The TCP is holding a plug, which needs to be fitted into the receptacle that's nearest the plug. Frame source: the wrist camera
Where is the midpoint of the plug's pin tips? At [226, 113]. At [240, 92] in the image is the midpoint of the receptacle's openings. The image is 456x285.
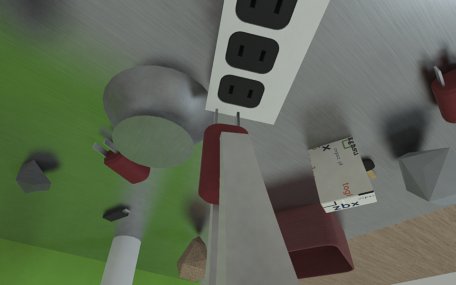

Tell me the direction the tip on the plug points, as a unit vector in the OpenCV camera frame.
[0.01, -0.75, 0.66]

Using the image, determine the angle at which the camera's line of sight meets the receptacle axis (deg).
37.4

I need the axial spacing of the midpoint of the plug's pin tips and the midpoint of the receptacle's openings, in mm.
23

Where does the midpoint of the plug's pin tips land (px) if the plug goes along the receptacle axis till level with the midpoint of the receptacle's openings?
[230, 89]

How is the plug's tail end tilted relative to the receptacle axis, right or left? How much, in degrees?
5.6 deg right

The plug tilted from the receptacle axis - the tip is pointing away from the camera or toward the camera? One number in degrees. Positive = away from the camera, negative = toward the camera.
-0.4

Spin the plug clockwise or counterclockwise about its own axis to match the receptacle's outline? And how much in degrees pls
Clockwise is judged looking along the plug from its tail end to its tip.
0.0 deg

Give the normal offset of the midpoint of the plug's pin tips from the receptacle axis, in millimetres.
7
